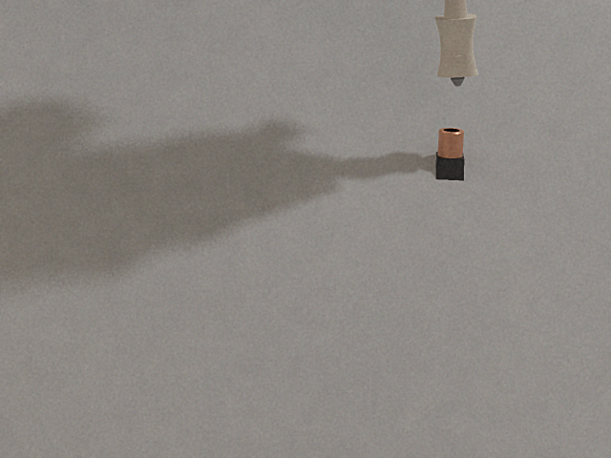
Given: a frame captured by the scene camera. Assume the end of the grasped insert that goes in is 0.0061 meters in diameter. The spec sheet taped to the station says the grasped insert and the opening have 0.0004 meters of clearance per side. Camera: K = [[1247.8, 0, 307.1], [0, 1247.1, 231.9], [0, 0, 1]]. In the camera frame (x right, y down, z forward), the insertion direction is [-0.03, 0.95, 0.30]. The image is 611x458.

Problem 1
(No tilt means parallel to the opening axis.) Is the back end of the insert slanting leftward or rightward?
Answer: It slants leftward.
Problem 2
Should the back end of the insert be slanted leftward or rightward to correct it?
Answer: It should be slanted rightward.
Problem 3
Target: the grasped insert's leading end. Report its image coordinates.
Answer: (457, 85)
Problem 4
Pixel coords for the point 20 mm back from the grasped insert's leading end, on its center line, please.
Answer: (456, 40)
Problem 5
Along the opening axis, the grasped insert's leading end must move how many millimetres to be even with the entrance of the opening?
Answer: 19.1 mm
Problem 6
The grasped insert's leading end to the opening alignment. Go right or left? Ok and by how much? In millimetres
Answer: 1.5 mm left
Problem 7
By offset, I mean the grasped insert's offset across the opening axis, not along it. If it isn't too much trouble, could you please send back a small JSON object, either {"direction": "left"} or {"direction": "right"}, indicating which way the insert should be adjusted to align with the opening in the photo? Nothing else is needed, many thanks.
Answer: {"direction": "left"}
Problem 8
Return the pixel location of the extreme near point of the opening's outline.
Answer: (451, 131)
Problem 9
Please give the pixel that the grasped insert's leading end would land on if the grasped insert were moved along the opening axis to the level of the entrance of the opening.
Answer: (455, 128)
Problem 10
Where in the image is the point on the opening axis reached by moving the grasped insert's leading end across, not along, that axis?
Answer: (454, 87)
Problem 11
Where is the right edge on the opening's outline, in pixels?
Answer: (459, 130)
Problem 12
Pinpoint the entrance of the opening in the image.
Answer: (451, 130)
